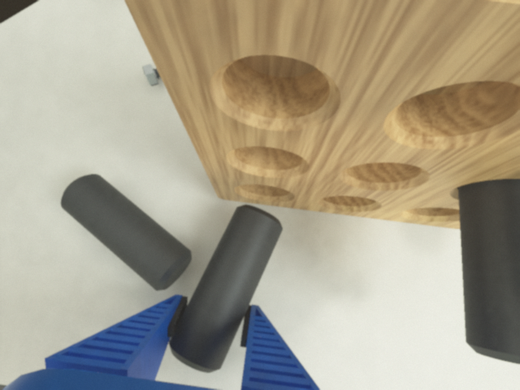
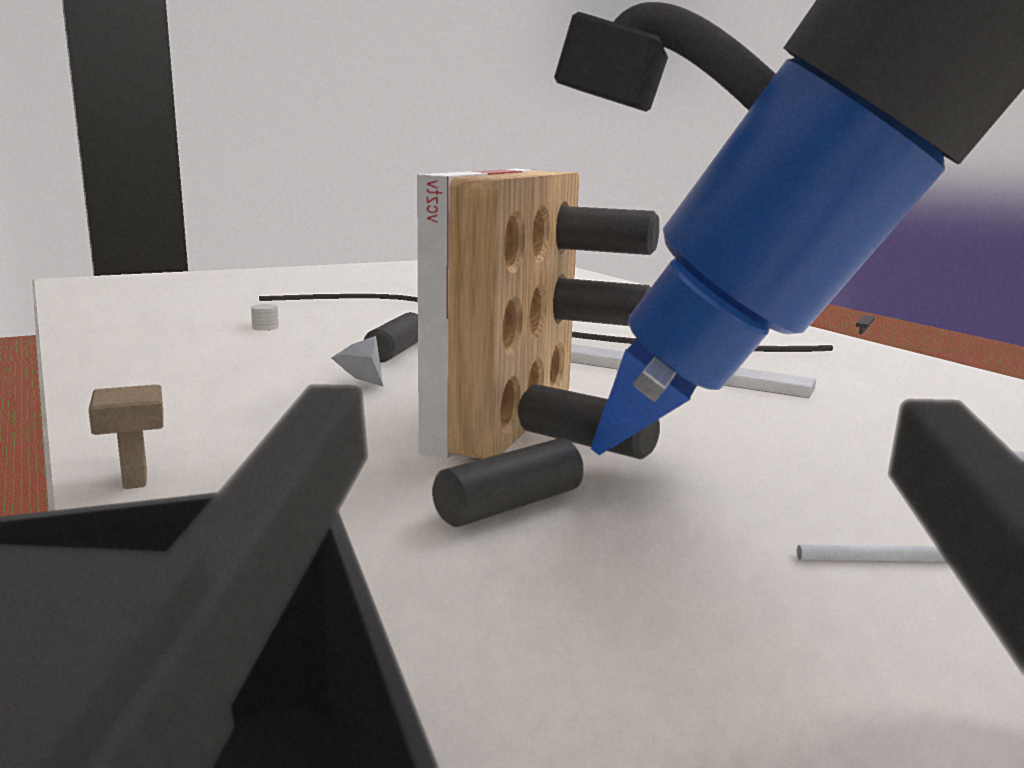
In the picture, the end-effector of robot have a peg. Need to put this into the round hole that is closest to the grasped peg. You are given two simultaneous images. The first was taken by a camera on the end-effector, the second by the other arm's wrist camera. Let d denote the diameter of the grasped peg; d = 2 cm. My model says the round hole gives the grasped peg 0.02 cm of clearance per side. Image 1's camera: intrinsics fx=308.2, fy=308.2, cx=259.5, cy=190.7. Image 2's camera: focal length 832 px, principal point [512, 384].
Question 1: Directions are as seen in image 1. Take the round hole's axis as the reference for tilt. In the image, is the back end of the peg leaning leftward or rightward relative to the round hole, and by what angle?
Leftward, 18°

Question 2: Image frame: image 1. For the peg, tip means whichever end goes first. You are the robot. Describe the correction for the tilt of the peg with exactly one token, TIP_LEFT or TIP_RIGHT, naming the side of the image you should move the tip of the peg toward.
TIP_LEFT

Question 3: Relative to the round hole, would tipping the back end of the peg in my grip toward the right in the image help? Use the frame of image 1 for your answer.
Yes
